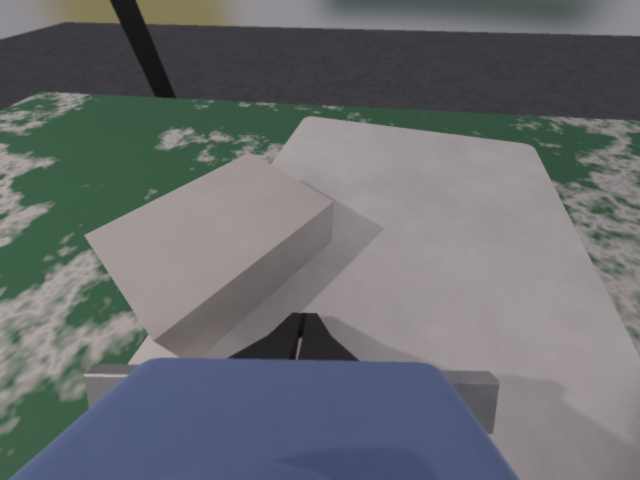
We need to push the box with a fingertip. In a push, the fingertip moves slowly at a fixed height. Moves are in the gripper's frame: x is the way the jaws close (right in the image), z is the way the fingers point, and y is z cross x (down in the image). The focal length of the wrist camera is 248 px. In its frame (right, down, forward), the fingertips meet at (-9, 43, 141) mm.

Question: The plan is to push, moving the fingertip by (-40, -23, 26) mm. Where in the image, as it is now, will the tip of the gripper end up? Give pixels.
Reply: (247, 264)

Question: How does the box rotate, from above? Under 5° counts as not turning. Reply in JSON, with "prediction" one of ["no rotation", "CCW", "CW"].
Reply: {"prediction": "no rotation"}
